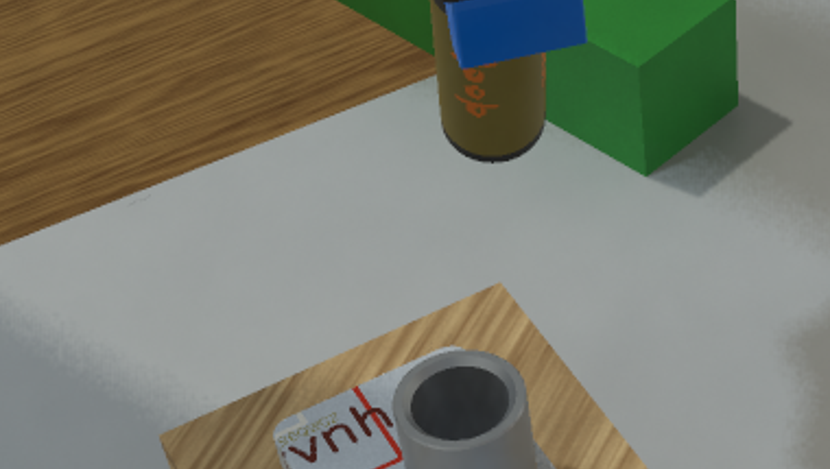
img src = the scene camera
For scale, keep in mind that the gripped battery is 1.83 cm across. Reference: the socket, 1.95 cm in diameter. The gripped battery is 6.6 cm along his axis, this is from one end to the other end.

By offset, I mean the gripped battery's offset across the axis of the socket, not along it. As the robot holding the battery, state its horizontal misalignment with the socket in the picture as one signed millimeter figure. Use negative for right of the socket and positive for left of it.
-14.3 mm
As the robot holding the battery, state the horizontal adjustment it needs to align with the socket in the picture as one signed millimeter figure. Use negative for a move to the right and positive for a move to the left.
+14.3 mm
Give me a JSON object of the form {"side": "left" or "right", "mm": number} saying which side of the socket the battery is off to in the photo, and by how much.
{"side": "right", "mm": 14.3}
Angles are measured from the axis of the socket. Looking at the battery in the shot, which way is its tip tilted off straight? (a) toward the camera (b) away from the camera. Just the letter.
b
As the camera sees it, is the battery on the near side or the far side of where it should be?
the far side
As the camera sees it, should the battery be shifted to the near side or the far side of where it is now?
the near side
